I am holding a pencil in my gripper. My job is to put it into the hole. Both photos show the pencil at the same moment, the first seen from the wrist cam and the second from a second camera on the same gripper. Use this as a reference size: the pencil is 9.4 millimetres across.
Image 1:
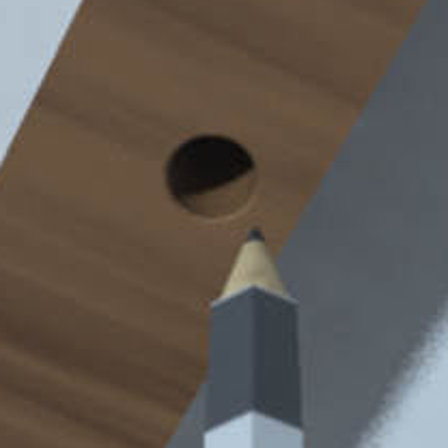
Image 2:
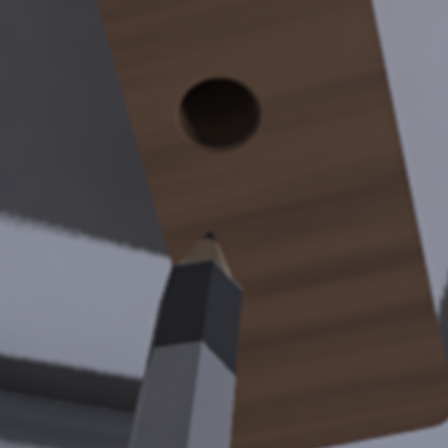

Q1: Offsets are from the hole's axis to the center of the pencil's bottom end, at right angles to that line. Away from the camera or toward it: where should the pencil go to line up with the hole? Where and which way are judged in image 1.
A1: Away from it
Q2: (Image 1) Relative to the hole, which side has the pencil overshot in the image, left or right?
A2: Right
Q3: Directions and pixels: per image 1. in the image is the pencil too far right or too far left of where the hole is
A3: too far right
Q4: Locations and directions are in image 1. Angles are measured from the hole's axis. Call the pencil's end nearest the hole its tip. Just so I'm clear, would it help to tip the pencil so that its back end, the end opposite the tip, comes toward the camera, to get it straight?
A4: Yes
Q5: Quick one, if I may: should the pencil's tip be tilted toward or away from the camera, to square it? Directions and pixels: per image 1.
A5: Away
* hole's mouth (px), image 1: (212, 179)
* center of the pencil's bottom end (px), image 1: (255, 230)
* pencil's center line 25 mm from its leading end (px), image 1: (255, 398)
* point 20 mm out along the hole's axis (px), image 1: (204, 251)
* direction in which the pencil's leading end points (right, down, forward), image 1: [0.01, -0.51, 0.86]
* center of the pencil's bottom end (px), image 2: (209, 235)
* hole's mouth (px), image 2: (217, 114)
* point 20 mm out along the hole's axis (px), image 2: (231, 197)
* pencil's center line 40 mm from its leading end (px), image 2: (179, 437)
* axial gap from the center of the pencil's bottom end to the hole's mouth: 20.0 mm
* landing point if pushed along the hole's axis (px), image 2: (199, 149)
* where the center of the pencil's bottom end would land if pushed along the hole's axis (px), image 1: (256, 160)
